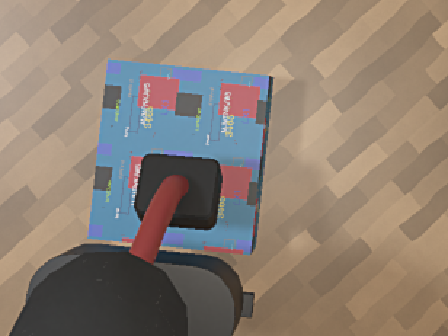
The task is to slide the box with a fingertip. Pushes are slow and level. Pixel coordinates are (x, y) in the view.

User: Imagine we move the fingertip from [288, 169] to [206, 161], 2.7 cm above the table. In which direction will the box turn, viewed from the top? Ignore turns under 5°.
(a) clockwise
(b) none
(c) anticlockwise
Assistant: b
